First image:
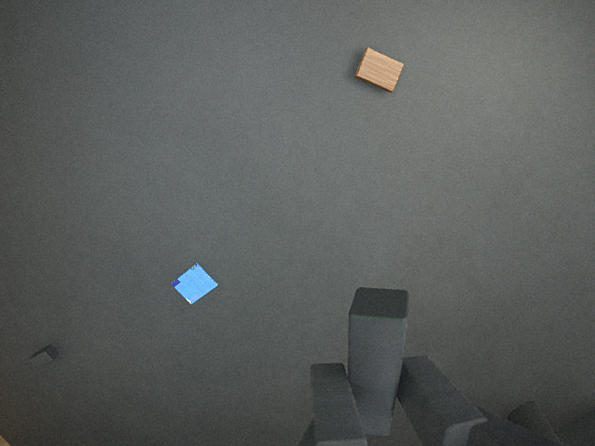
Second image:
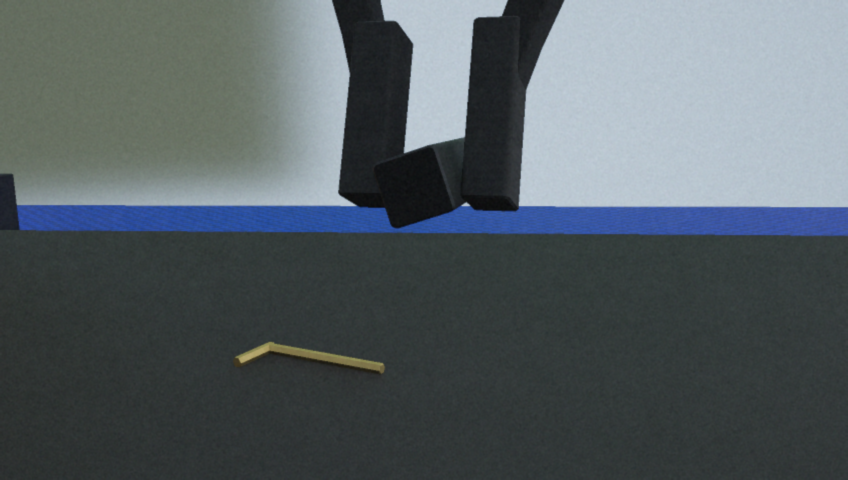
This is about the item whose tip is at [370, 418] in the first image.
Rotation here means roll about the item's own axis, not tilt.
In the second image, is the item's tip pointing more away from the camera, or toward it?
Toward
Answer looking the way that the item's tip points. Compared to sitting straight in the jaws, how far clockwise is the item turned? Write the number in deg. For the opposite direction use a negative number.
18
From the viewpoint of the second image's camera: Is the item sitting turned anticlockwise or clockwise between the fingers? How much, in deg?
Anticlockwise, 18°
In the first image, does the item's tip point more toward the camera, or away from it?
Away
